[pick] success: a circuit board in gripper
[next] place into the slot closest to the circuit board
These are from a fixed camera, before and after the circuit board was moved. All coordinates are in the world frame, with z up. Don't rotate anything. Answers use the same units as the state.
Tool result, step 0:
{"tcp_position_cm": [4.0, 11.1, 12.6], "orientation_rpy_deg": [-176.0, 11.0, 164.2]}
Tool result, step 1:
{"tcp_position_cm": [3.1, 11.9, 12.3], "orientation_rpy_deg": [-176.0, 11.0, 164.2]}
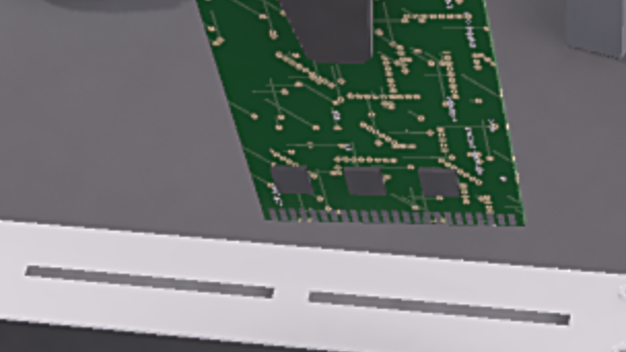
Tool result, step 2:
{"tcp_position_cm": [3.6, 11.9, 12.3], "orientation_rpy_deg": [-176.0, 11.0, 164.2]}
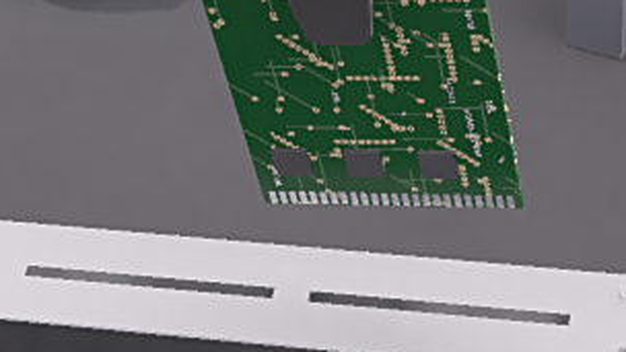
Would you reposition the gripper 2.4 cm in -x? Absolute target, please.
[1.2, 11.9, 12.3]
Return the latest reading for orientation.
[-176.0, 11.0, 164.2]
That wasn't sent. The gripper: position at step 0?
[4.0, 11.1, 12.6]
